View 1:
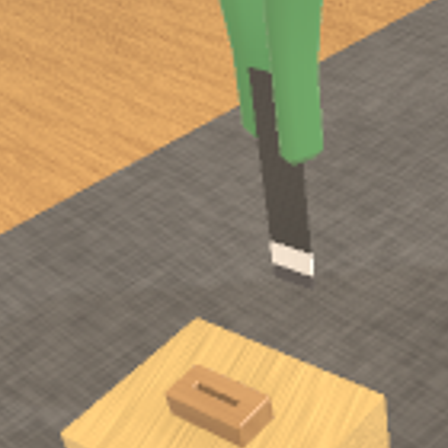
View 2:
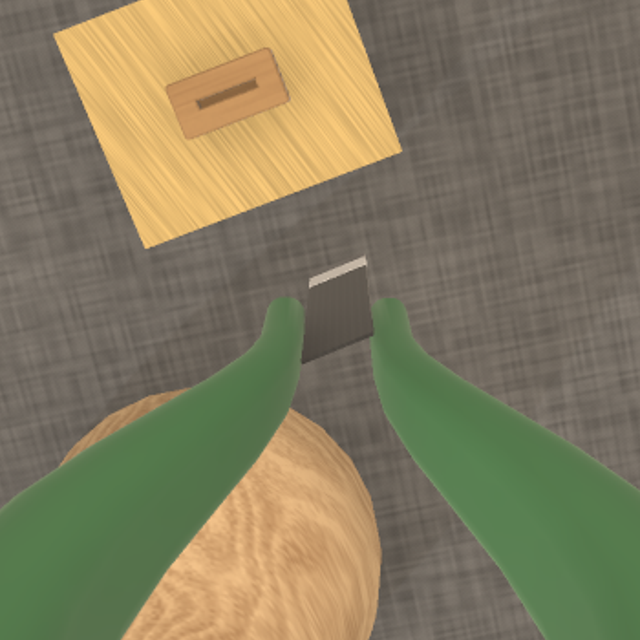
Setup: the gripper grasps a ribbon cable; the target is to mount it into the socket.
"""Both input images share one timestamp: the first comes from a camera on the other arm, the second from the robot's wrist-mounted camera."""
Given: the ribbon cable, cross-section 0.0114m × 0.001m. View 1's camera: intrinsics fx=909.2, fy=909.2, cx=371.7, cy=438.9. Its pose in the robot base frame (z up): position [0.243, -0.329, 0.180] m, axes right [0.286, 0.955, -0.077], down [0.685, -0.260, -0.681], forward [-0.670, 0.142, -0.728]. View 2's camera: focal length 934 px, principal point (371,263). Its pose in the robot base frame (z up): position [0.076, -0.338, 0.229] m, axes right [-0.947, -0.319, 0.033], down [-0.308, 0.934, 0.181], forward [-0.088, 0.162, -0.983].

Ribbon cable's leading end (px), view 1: (294,282)
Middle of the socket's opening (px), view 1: (216,393)
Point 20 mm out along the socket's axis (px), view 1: (196,321)
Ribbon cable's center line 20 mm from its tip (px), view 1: (286,208)
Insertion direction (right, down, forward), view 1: [0.08, 0.68, 0.73]
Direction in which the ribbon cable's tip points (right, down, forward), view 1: [0.03, 0.71, 0.71]
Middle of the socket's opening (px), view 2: (226,93)
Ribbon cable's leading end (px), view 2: (338,264)
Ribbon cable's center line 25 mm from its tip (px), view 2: (337,299)
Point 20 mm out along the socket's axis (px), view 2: (212,94)
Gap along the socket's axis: 0.9 mm
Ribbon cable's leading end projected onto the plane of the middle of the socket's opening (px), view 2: (338,264)
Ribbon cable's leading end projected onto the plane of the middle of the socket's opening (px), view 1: (295,285)
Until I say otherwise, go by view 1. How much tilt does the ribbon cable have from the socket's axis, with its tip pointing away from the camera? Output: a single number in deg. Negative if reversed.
-1
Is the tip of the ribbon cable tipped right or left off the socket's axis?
Left
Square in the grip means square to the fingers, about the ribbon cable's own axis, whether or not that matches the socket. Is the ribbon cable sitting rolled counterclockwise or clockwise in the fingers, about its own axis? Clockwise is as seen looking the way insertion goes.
Counterclockwise
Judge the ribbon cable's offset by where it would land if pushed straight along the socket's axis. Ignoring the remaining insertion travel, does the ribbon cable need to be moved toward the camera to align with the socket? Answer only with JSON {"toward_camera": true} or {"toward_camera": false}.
{"toward_camera": true}
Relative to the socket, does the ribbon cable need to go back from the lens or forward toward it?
Forward toward the lens, 32.0 mm.
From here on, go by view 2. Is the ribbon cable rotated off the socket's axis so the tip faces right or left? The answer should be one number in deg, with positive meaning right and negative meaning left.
0
